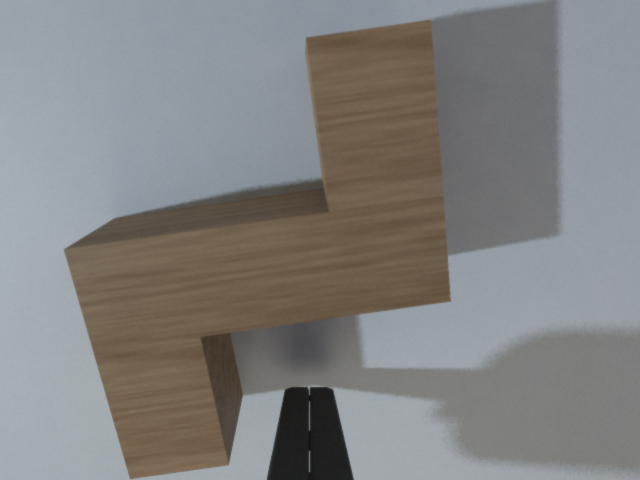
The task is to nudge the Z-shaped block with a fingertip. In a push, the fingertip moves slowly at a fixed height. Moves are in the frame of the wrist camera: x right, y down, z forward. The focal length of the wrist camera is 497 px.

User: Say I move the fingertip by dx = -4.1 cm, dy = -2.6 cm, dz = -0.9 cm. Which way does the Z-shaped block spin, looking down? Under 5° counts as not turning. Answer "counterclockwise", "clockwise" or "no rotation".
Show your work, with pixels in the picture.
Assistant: The push goes from (308, 392) to (159, 308).
In the picture, it goes mostly left.
The center of mass is at (267, 255). Projected to the push's height, it's at (269, 246).
The push's line passes below the center of mass.
Pushing left, below the center of mass, turns it clockwise.
Answer: clockwise
